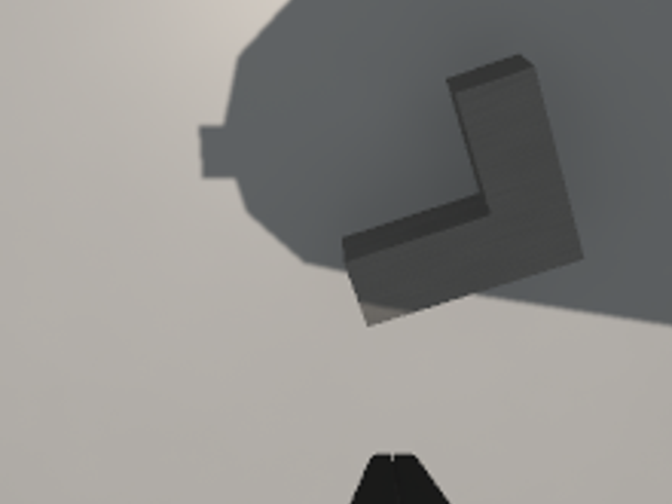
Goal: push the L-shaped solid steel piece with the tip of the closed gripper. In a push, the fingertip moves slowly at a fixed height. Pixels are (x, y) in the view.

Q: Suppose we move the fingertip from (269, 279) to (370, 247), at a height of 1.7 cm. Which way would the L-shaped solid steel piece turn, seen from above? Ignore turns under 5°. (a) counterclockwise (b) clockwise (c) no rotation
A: c
